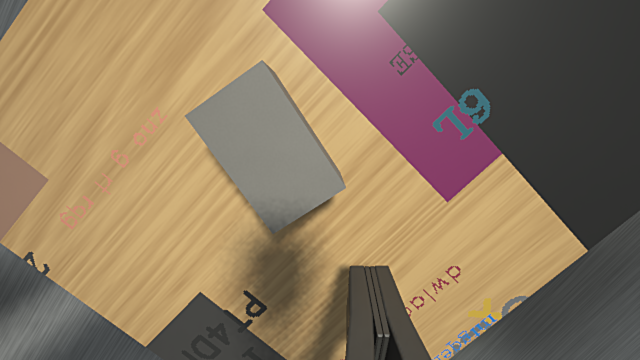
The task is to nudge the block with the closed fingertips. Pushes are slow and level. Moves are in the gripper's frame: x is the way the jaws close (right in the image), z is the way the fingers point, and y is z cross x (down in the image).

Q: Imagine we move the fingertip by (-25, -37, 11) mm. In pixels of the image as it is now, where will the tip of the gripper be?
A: (302, 193)

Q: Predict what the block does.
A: It slides along with almost no turn.
